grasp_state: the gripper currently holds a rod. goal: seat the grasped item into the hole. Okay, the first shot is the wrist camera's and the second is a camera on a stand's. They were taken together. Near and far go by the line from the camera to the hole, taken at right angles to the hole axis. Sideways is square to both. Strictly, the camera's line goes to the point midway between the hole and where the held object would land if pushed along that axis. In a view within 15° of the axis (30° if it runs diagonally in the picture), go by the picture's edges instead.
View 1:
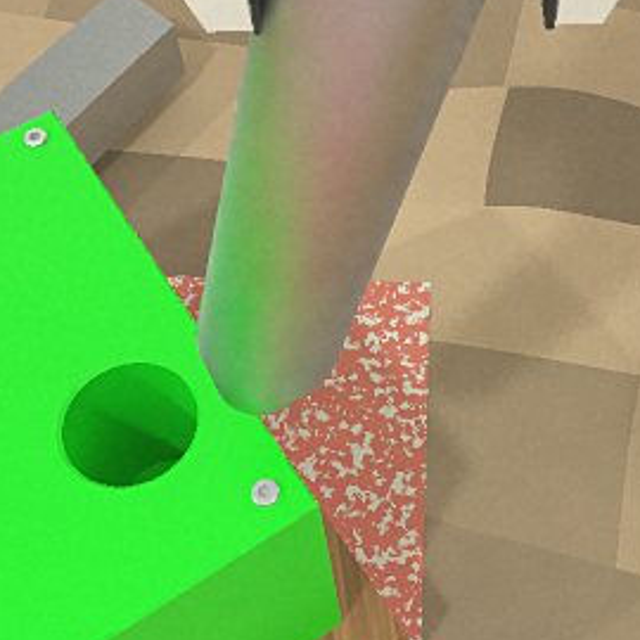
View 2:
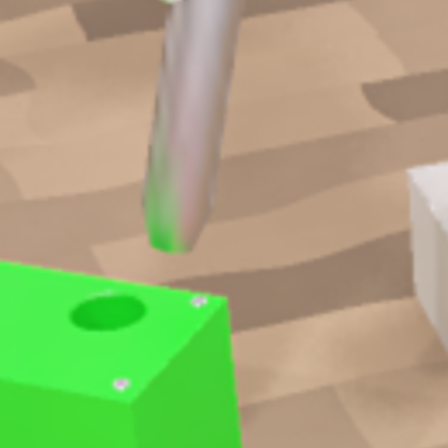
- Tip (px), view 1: (257, 375)
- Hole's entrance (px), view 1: (129, 420)
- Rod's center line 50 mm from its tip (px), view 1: (321, 158)
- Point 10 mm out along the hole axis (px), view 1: (114, 389)
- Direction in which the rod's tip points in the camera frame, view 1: [-0.23, 0.55, 0.80]
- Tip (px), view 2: (171, 244)
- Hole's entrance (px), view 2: (108, 311)
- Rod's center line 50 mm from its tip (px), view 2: (196, 68)
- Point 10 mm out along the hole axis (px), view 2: (104, 278)
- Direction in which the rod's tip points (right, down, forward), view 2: [-0.18, 0.90, 0.40]
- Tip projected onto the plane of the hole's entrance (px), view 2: (175, 287)
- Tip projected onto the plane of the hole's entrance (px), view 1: (267, 417)
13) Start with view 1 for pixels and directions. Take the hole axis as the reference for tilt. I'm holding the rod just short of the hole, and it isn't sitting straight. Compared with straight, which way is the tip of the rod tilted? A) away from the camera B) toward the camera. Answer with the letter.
A
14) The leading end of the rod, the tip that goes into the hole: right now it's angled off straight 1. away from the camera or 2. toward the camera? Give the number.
1
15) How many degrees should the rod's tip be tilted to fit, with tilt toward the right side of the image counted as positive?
12.9°
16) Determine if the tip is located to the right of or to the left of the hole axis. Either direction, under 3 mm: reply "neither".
Right
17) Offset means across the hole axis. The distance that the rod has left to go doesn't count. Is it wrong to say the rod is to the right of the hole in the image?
No
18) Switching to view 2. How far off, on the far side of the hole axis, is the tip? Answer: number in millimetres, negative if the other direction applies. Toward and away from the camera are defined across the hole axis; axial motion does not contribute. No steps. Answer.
+9.0
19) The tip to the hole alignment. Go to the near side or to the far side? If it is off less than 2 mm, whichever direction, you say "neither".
Near side
